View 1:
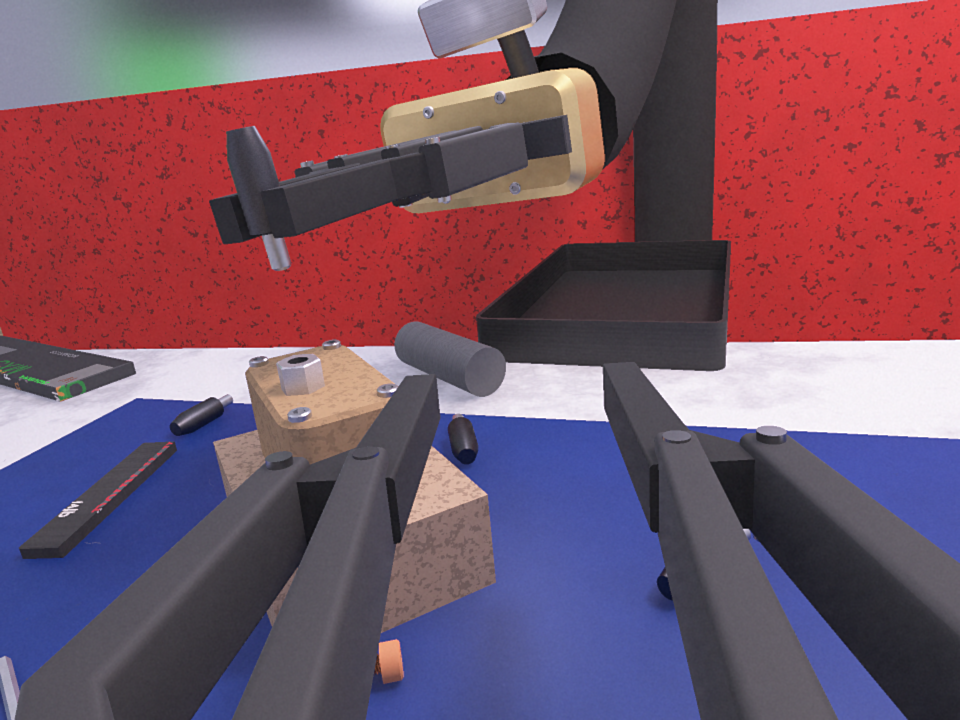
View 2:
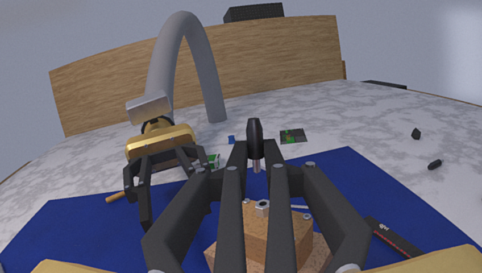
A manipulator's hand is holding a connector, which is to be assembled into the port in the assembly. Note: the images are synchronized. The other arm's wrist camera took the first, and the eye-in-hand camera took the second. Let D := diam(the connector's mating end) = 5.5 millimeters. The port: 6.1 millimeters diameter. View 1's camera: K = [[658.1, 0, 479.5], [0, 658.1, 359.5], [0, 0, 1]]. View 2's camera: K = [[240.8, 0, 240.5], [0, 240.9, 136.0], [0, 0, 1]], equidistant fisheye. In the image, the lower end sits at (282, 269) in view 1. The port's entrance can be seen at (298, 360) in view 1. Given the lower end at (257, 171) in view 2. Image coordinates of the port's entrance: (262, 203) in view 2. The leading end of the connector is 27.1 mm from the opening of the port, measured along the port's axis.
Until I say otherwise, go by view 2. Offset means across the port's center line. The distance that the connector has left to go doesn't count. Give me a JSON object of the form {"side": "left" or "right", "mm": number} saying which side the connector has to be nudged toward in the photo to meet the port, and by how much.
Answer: {"side": "right", "mm": 0.8}
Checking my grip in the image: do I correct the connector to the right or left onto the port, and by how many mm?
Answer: Right, 0.8 mm
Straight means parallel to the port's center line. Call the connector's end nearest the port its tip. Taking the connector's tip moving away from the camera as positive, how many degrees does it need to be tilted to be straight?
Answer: 3°
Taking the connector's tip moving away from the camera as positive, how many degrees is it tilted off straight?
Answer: -3°
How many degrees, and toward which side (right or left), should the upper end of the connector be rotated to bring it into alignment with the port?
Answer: 5° to the left
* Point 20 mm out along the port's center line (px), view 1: (285, 293)
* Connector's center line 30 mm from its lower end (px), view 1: (249, 158)
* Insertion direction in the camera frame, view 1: [0.09, 0.94, 0.34]
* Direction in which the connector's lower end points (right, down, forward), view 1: [0.19, 0.92, 0.35]
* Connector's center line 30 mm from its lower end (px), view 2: (254, 129)
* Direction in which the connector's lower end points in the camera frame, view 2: [0.08, 0.96, 0.26]
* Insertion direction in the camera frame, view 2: [0.16, 0.94, 0.31]
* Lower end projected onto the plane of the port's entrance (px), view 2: (261, 203)
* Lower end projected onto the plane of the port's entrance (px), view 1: (300, 360)
